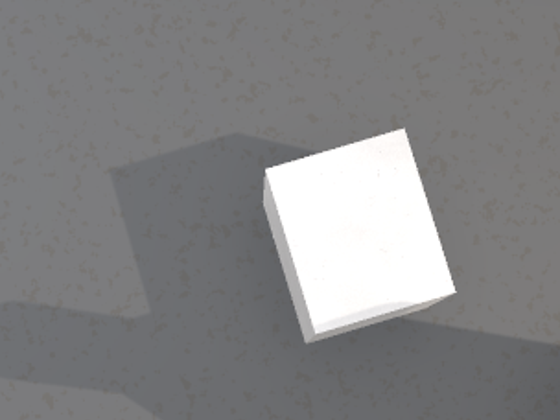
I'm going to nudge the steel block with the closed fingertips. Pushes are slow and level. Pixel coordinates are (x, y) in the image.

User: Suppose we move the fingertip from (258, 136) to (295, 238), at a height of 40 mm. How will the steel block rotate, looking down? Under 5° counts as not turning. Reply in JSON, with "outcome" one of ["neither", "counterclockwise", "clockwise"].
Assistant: {"outcome": "counterclockwise"}
